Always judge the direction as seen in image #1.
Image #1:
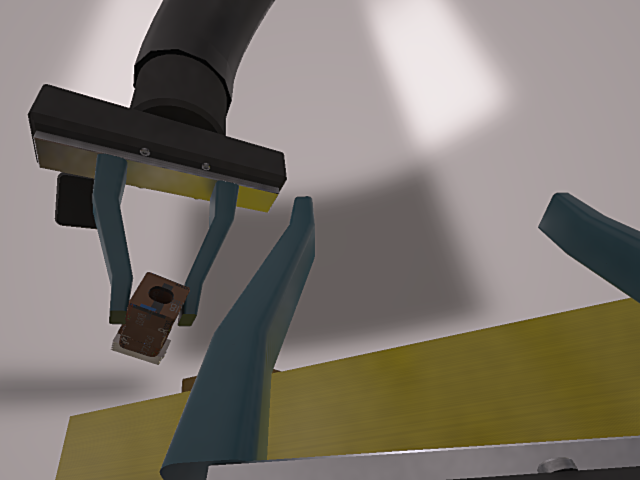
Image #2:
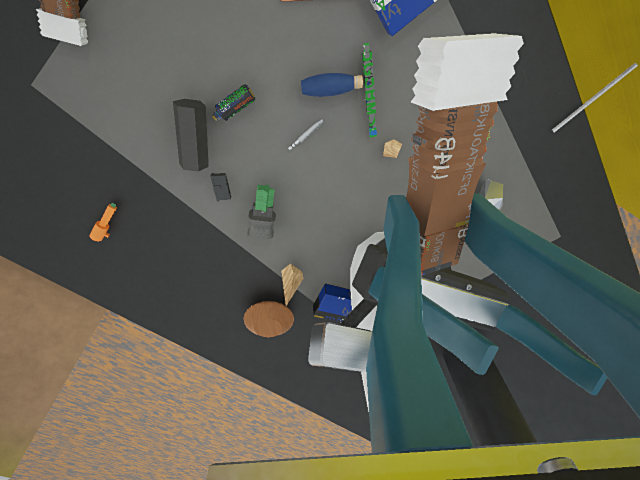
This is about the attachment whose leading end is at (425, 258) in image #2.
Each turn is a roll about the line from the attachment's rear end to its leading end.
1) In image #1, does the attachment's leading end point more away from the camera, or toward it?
toward
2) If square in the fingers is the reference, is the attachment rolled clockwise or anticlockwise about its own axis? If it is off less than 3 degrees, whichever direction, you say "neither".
clockwise
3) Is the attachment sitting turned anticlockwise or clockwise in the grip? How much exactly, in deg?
18.5 degrees clockwise
